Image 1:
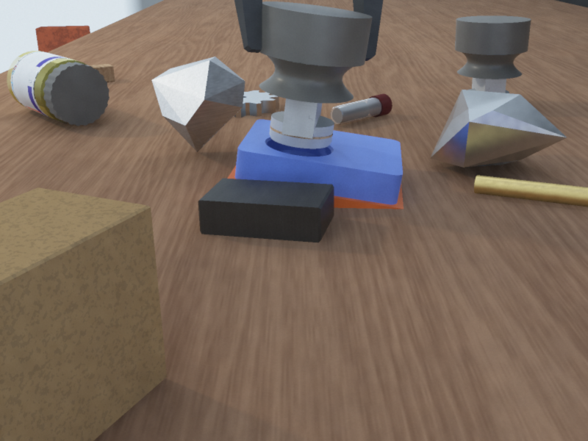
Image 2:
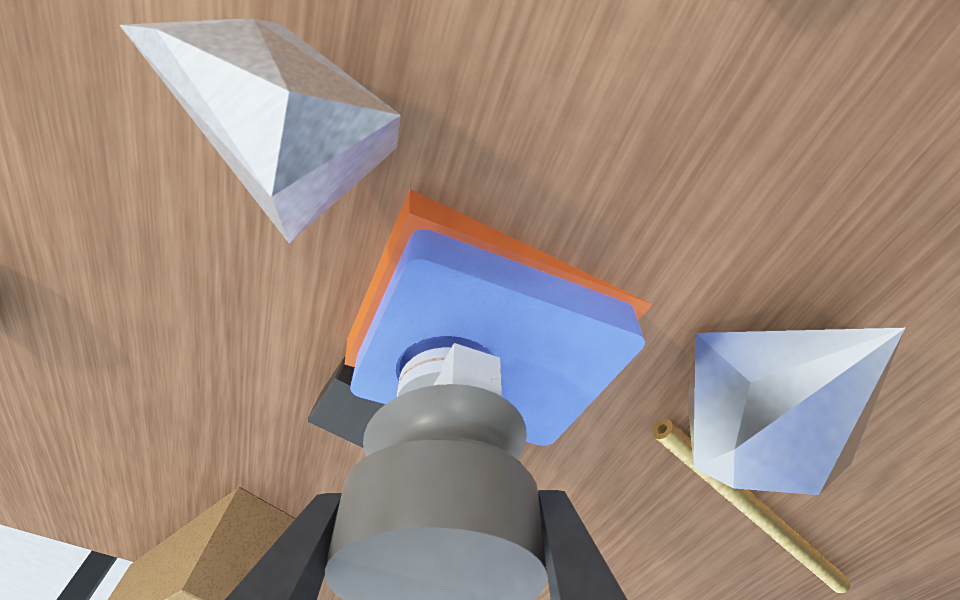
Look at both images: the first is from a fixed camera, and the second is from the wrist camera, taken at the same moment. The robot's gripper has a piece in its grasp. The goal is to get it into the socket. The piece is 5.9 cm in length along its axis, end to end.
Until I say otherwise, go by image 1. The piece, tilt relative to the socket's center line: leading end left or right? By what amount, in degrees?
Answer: 0°
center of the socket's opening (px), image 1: [299, 145]
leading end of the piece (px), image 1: [300, 140]
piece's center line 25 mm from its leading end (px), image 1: [307, 87]
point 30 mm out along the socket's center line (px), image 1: [308, 82]
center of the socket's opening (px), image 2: [448, 373]
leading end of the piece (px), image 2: [448, 379]
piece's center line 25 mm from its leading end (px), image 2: [444, 449]
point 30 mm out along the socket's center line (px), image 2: [443, 458]
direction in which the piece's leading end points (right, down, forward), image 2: [0.00, -0.64, 0.77]
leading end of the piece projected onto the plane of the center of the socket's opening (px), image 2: [448, 373]
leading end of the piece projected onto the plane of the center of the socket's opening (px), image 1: [299, 145]
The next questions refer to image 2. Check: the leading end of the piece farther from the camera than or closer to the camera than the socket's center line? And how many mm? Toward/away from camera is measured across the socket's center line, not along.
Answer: 0 mm
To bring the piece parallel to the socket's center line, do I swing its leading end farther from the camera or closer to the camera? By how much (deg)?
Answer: 1° closer
